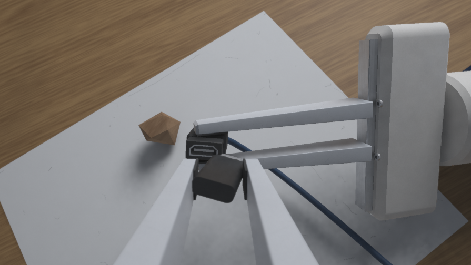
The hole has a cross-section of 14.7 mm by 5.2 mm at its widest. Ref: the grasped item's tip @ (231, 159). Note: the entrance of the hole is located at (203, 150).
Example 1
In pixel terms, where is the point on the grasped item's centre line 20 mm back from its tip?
(223, 171)

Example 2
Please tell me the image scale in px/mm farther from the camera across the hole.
1.7

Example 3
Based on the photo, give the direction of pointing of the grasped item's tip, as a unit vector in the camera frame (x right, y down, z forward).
[0.19, -0.20, 0.96]

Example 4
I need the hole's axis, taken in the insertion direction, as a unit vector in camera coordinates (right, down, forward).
[0.07, -0.20, 0.98]

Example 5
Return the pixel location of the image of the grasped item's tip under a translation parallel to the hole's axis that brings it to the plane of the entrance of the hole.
(232, 153)

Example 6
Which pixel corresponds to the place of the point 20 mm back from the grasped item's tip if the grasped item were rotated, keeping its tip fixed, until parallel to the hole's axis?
(228, 171)

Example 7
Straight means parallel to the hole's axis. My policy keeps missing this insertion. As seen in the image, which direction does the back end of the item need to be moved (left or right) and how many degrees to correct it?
Right, 6 degrees

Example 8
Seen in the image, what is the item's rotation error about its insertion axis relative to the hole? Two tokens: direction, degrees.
clockwise 9

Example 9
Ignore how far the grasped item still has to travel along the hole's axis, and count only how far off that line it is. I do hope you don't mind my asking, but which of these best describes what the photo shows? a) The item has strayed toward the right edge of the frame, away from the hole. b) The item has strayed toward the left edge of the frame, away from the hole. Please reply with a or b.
a

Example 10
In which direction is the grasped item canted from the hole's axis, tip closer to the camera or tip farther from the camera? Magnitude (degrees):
2° closer

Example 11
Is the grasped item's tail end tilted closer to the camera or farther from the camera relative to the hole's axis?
farther
